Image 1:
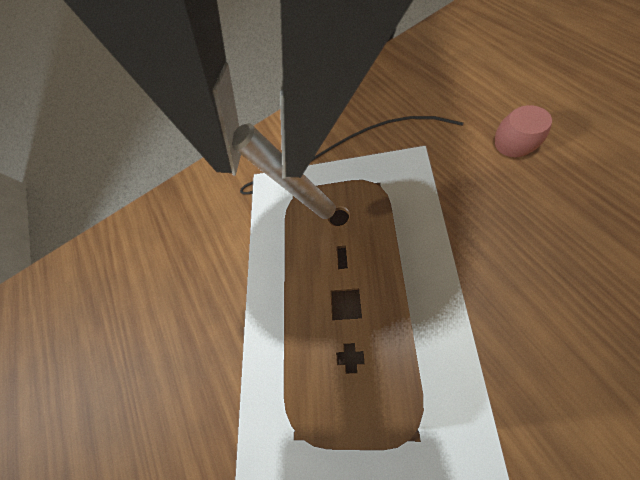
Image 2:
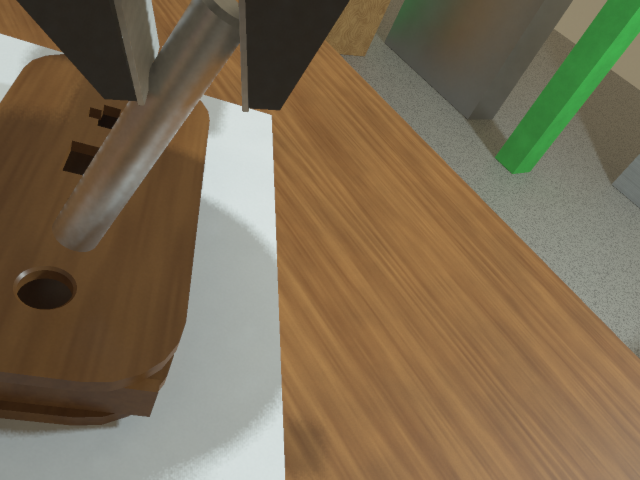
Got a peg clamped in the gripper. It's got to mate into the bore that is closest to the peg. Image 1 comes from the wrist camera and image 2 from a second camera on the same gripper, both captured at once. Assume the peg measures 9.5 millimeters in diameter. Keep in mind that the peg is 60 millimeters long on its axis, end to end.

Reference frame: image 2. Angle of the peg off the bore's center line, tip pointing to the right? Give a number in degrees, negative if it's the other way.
-17

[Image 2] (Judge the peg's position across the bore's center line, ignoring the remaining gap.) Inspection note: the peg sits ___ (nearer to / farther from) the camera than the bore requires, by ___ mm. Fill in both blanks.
Farther from, 2.7 mm

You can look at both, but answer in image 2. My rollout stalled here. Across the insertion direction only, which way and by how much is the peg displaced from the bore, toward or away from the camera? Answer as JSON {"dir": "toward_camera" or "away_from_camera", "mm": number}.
{"dir": "away_from_camera", "mm": 2.7}

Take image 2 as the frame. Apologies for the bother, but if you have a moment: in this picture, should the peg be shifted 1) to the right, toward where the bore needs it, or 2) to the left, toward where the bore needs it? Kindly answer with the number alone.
2

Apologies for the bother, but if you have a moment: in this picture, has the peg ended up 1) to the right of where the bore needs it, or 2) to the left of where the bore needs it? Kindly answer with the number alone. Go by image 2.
1
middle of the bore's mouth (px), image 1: (338, 216)
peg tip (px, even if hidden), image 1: (327, 210)
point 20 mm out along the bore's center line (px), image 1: (333, 197)
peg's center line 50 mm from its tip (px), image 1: (260, 152)
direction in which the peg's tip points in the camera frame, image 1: [0.48, 0.30, 0.82]
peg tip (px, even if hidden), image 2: (73, 236)
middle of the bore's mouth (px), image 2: (45, 287)
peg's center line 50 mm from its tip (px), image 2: (196, 51)
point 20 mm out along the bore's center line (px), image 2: (51, 221)
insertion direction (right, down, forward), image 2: [-0.37, 0.70, 0.62]
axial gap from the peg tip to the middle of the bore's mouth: 13.7 mm
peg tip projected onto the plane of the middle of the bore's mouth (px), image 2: (68, 279)
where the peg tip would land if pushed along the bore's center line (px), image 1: (332, 222)

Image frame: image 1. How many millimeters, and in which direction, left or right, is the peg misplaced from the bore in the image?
4.4 mm, left
